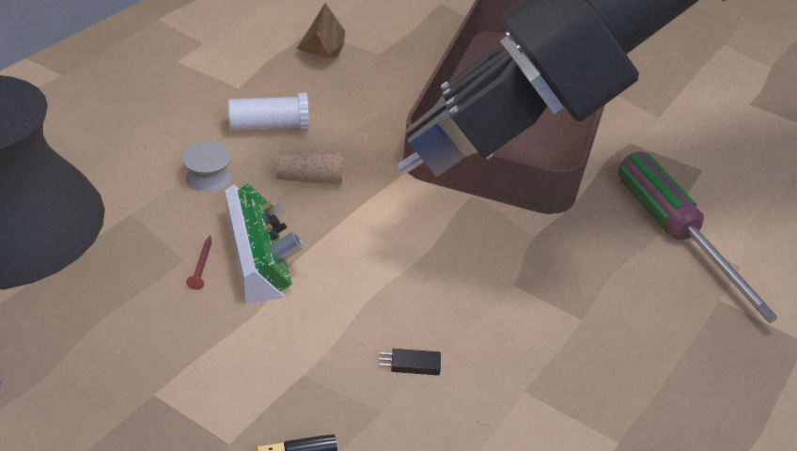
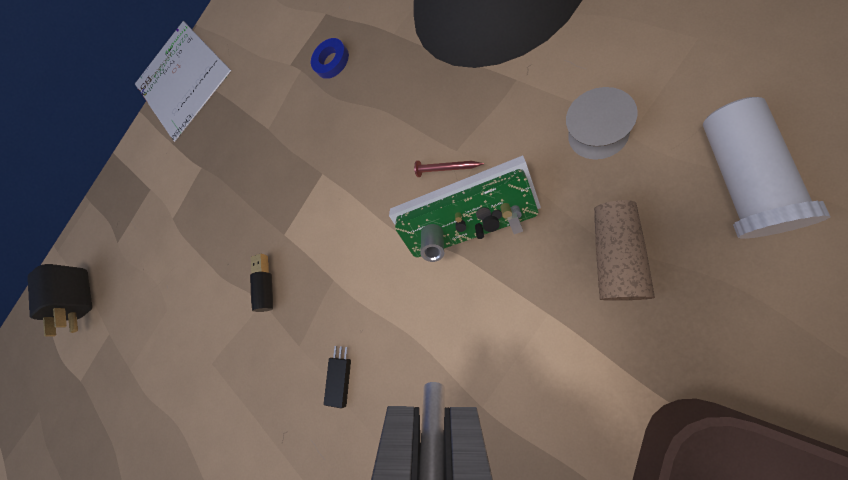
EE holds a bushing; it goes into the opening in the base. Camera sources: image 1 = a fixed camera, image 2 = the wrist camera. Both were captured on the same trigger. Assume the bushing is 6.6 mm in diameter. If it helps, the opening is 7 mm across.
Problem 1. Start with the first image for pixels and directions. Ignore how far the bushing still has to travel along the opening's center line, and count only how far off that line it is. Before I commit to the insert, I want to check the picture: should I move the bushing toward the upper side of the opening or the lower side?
Move it toward the lower side in the picture.

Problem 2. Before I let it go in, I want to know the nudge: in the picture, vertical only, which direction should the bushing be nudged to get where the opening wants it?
Down

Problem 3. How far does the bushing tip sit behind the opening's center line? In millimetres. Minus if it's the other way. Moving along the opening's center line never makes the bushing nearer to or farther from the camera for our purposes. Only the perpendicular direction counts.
-1
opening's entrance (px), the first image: [298, 239]
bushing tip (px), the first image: [401, 169]
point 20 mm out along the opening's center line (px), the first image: [329, 220]
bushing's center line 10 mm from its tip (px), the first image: [417, 158]
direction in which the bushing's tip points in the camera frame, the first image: [-0.83, 0.52, 0.20]
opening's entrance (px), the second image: [432, 253]
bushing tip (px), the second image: [434, 387]
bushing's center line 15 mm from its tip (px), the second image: [432, 437]
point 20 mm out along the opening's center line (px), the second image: [432, 285]
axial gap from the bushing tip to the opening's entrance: 66 mm
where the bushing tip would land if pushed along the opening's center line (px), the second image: [432, 248]
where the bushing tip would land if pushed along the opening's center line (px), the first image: [294, 235]
